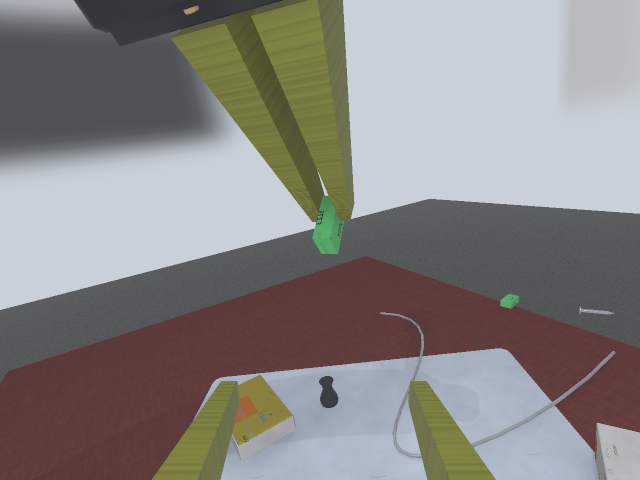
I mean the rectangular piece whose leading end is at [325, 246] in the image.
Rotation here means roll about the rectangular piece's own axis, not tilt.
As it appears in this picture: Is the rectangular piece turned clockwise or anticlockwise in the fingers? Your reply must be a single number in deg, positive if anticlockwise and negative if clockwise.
+0.1
